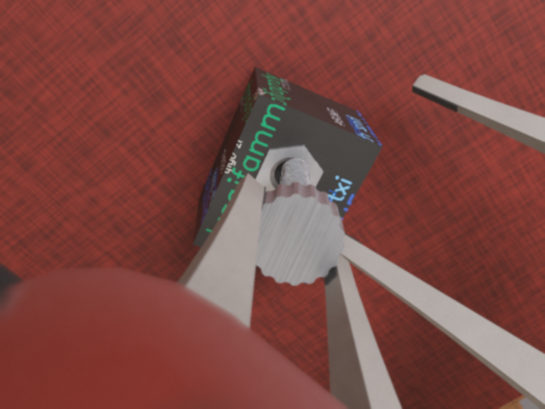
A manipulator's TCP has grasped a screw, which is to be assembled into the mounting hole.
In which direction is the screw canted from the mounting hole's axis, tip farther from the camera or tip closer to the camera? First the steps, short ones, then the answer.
If it were straight, the screw would be seen about 23° from end-on
It's seen about 15° from end-on
Its tail end leans 23 - 15 = 8° closer to the camera, so its tip points farther from the camera
=> Farther

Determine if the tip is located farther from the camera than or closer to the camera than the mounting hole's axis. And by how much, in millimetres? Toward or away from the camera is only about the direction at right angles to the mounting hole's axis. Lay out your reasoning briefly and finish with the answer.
Tip at [295, 171], mounting hole at [289, 175]
Gap along the axis ≈ 1.0 mm
Pushed straight in, it lands at [295, 170]
Its miss has a component of 3.8 px closer to the camera
Scale that way ≈ 2.18 px/mm
Offset = 3.8 / 2.18 = 1.7 mm
=> Closer, 1.7 mm

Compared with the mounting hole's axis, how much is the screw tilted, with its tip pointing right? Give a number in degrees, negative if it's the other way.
4

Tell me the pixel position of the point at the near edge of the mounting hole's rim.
[286, 162]

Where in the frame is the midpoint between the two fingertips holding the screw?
[294, 221]

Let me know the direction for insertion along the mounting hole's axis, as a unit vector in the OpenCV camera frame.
[-0.06, -0.45, 0.89]

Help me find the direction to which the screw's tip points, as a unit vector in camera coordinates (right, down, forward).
[0.04, -0.33, 0.94]

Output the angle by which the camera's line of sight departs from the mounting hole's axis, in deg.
24°

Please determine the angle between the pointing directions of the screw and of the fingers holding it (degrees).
0°
